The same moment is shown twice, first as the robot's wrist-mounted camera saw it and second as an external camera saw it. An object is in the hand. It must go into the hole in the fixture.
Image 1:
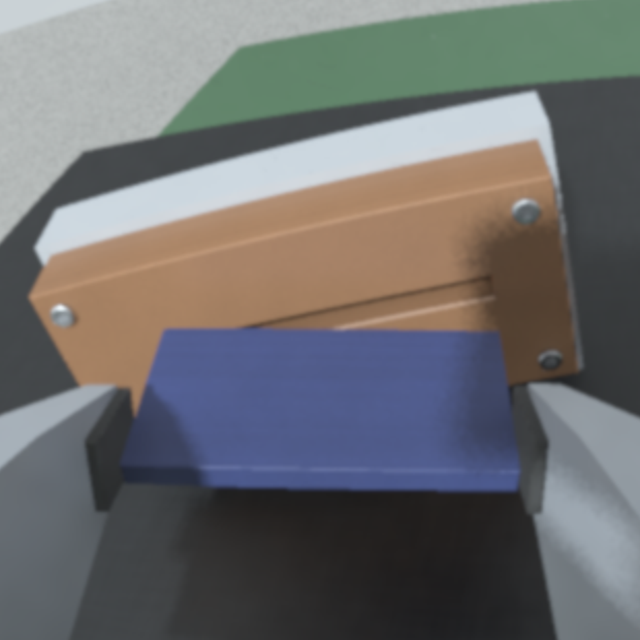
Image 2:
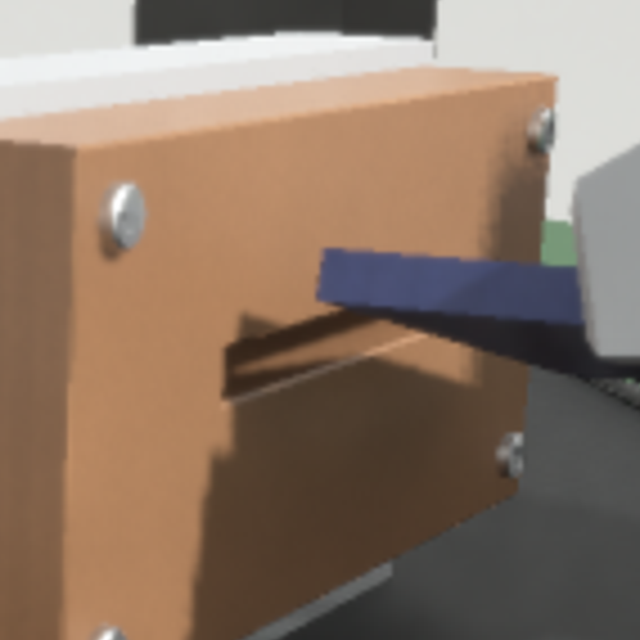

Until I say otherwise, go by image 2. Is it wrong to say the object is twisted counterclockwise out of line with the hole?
Yes
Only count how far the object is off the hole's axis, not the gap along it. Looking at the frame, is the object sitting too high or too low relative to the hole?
Too high
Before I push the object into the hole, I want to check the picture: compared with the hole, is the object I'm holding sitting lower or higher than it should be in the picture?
higher
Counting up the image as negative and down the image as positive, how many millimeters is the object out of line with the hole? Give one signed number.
-1.6 mm
